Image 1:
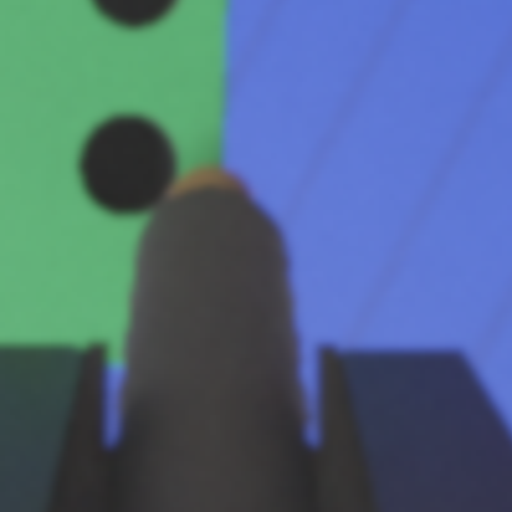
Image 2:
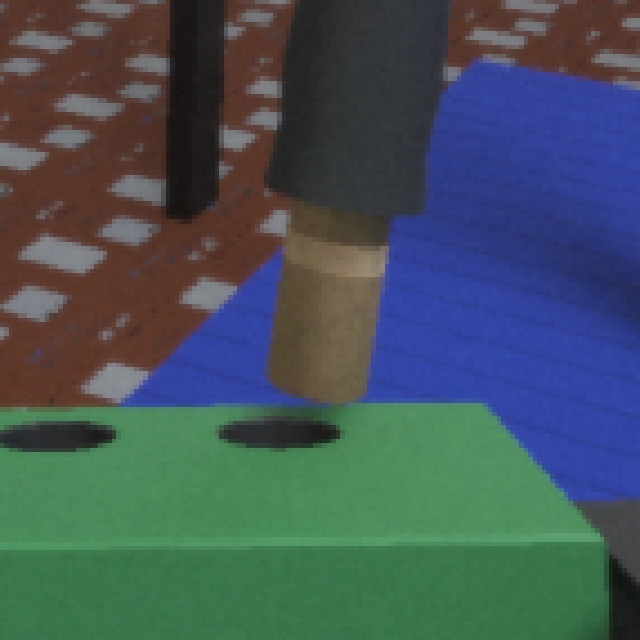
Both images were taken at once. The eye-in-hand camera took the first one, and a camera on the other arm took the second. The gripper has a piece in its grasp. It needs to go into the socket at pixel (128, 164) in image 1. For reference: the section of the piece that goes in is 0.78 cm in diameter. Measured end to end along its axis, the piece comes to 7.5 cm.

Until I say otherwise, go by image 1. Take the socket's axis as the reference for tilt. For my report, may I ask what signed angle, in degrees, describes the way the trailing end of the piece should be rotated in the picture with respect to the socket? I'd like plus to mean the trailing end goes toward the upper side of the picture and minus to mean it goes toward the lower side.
+9°

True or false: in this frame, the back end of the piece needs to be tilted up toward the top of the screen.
True

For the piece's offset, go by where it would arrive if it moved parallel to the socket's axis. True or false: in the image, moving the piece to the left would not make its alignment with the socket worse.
True

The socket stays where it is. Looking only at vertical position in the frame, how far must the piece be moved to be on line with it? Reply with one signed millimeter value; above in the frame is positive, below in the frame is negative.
+3.6 mm

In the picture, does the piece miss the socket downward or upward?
It misses downward in the picture.

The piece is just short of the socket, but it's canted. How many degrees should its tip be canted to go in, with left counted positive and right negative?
+6°

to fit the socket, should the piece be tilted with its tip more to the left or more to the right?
left

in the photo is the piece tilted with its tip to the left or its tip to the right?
right
